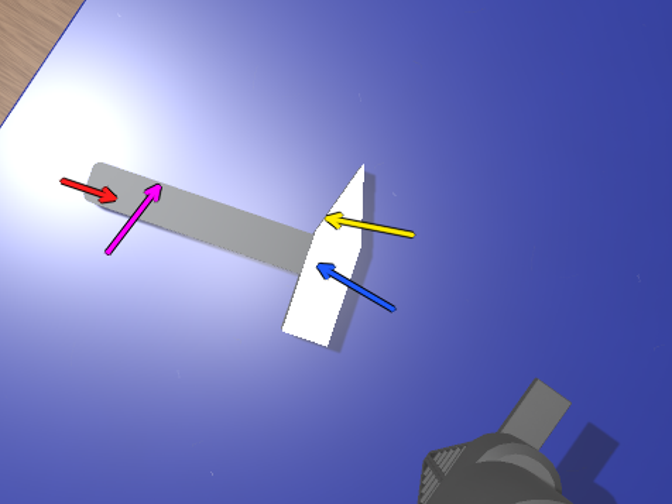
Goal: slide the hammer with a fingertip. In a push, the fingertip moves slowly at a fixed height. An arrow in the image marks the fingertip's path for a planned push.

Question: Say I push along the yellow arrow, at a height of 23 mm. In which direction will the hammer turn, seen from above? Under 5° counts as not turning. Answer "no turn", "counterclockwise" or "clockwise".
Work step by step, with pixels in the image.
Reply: The push goes from (412, 234) to (328, 218).
In the image, it goes mostly left.
The center of mass is at (316, 264).
The push's line passes above the center of mass.
Pushing left, above the center of mass, turns it counterclockwise.
Answer: counterclockwise
